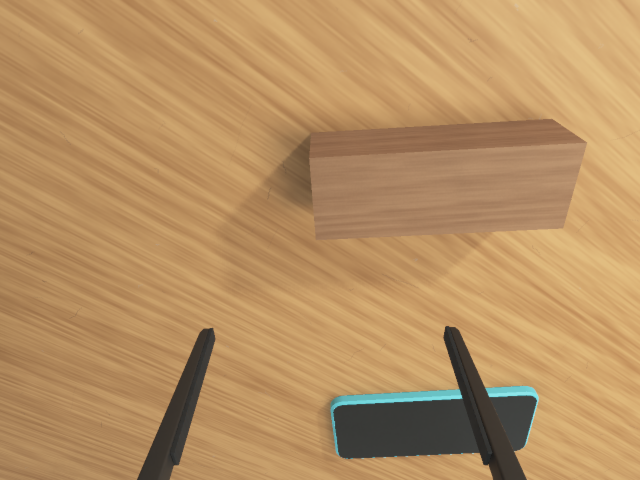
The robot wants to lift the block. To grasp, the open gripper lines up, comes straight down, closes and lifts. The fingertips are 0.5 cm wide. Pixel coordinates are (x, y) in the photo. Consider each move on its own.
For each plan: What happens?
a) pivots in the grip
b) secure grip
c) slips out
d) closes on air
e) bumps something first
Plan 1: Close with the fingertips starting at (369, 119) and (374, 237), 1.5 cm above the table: b
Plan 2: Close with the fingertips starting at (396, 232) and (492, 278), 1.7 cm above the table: d
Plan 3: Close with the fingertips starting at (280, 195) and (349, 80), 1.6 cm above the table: c
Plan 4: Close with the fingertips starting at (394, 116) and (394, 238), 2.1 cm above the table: b
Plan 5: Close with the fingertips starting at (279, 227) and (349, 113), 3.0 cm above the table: c
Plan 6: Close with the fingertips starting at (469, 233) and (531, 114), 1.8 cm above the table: b
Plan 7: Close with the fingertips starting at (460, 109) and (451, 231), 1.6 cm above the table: b
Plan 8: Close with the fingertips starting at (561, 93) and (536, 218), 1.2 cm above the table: b
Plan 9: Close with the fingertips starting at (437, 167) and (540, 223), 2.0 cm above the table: e
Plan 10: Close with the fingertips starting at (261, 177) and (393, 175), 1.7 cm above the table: e
